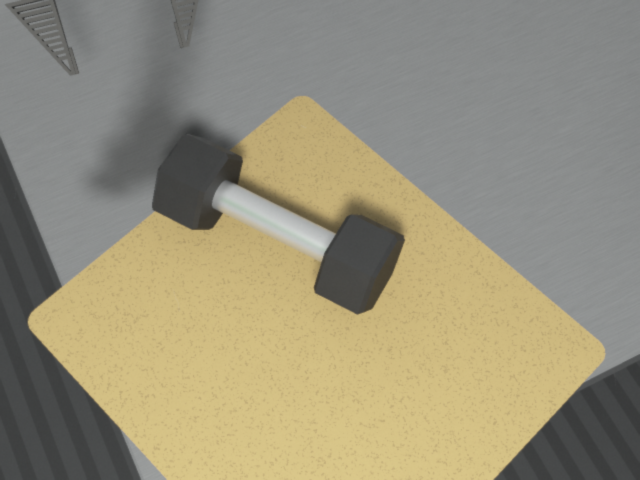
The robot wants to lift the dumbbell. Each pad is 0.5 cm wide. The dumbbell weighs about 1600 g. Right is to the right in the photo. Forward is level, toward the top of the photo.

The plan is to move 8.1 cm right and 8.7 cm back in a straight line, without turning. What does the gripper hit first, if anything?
Nothing
